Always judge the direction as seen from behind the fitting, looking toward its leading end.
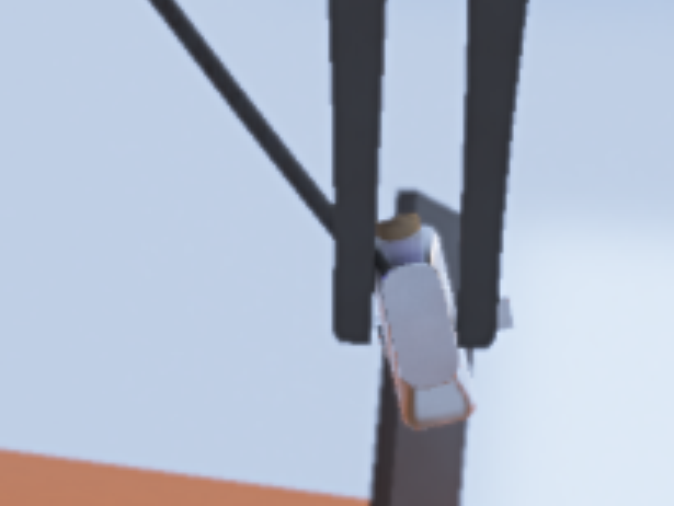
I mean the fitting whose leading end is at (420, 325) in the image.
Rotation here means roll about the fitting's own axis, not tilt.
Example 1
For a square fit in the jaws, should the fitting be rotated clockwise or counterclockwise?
counterclockwise
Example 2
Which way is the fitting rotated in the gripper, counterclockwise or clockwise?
clockwise
